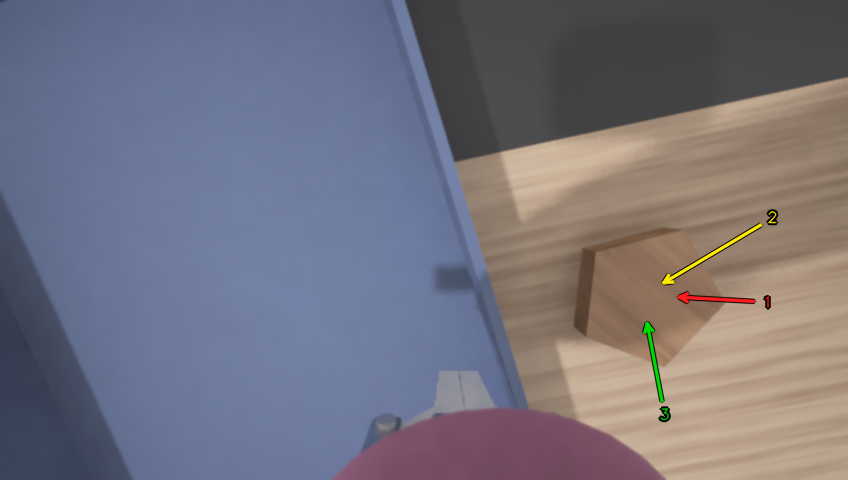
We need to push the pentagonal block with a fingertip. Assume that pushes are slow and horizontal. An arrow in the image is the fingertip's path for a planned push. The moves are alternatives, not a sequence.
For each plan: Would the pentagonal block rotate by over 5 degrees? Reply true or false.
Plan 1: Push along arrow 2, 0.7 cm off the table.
false
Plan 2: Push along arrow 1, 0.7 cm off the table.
false
